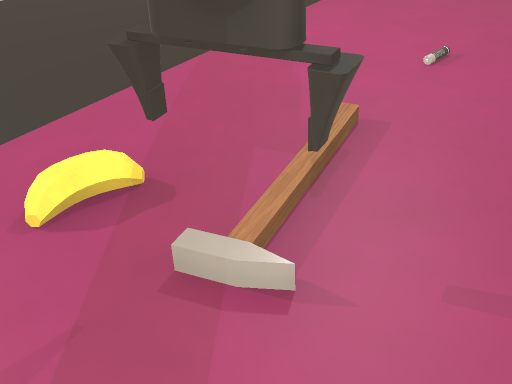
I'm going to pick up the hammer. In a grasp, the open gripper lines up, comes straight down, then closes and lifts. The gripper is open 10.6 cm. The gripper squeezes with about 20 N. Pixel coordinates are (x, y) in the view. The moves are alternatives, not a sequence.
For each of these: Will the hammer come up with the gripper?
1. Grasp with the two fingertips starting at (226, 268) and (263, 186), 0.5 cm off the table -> No.
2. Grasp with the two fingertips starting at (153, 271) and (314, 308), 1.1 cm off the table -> No.
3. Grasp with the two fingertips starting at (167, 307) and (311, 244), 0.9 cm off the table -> Yes.
